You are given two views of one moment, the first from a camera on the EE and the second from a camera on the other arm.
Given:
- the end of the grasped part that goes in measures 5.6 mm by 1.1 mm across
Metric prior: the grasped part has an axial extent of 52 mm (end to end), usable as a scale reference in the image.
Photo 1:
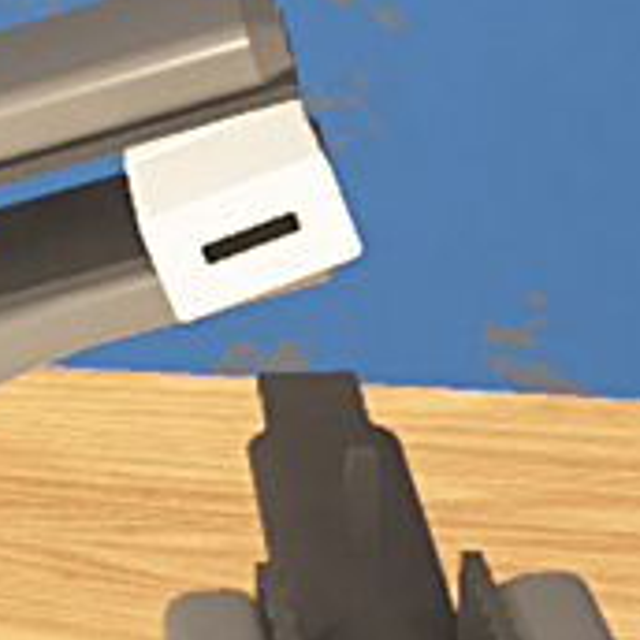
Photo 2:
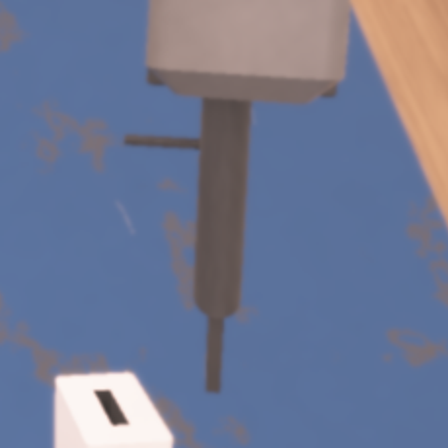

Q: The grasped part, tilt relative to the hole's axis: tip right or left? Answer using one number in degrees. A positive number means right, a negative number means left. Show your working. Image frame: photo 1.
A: Tip at [306, 380]
20 mm back along its center line: [363, 596]
If it were straight, that would be at [380, 592]
The difference has a component of 17.5 px left
At about 21.0 px/mm, that's 17.5 / 21.0 = 0.8 mm
Its rear end leans asin(0.8 / 20) = 2° that way, so its tip points right
Final answer: 2
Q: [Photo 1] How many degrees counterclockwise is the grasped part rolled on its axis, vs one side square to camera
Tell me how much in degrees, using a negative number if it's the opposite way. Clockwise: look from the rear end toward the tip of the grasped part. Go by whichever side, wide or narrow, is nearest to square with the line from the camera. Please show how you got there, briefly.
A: Across its tip, its midline runs from [256, 381] to [355, 379]
Square to the camera, that would run from [257, 391] to [354, 368]
So it's rolled about 13° clockwise
Final answer: -13
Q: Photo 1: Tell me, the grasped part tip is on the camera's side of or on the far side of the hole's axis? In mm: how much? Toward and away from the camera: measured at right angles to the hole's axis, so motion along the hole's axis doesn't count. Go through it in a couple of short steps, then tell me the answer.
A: Photo 1: tip at [306, 380], hole at [250, 238]
Photo 2: tip at [212, 376], hole at [110, 406]
Let g be the gap along the axis, d the offset away from photo 1's camera, and s the offset to the right in photo 1
s ≈ 0.3 mm
In photo 1 it looks 8.4 mm out along the axis: 0.45 g + 0.89 d = 8.4
In photo 2 it looks 3.0 mm out along the axis: 0.89 g + 0.1 d + 0.45 s = 3.0
Solving: g = 2.3 mm, d = 8.3 mm
Final answer: 8.3 mm to the far side
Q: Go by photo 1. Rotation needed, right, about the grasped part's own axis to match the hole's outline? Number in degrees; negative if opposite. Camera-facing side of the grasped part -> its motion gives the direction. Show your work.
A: Across its tip, its midline runs from [256, 381] to [355, 379]
Matched to the hole, that would run from [259, 396] to [352, 363]
So it's rolled about 20° right
Final answer: -20
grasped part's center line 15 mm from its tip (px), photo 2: [221, 199]
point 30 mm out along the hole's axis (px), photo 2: [118, 37]
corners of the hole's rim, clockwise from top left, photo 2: [92, 389], [110, 388], [131, 425], [111, 426]
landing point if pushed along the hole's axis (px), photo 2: [211, 401]
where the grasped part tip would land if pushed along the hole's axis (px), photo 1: [299, 360]
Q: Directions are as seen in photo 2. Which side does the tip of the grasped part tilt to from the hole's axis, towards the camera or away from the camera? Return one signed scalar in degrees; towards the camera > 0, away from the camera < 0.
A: -2
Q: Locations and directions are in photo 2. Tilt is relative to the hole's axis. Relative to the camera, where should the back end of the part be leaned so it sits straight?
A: Away from the camera
